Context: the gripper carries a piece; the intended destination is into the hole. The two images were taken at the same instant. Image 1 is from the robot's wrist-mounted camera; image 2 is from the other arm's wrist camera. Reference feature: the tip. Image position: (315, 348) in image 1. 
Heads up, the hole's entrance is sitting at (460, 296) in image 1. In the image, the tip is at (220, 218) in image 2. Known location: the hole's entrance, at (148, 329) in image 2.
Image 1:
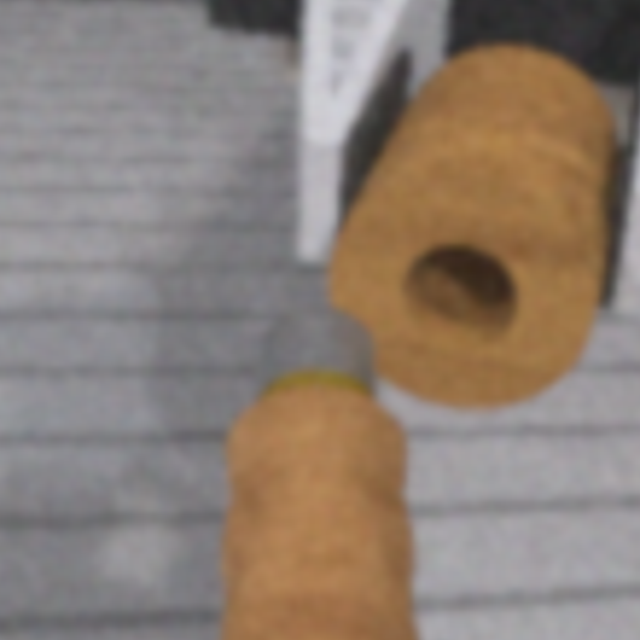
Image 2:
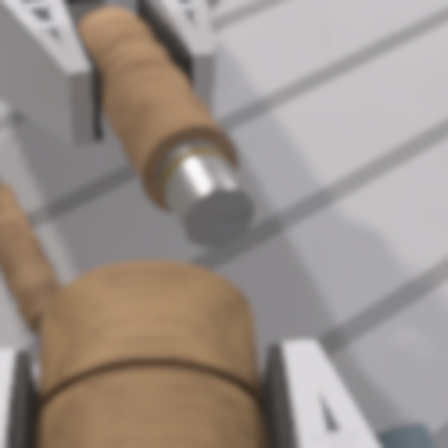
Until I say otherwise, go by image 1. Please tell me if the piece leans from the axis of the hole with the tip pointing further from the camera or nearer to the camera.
nearer

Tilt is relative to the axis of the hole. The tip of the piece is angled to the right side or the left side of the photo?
It is angled to the left side.

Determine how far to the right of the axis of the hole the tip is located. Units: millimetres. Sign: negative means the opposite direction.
-9.5

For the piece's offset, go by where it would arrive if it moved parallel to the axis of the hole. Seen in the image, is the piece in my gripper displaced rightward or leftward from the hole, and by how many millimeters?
Leftward, 9.5 mm
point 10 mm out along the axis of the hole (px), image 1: (439, 354)
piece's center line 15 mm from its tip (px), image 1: (317, 487)
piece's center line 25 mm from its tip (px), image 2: (160, 123)
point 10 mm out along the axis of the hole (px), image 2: (146, 263)
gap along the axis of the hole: 15.3 mm
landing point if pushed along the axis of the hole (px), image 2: (230, 316)
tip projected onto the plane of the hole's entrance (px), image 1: (359, 260)

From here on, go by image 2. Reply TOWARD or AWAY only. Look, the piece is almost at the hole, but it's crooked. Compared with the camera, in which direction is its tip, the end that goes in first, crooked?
TOWARD

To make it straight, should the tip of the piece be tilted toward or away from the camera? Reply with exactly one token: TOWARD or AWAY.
AWAY

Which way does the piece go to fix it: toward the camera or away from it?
Away from the camera, 1.3 mm.

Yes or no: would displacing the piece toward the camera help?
No
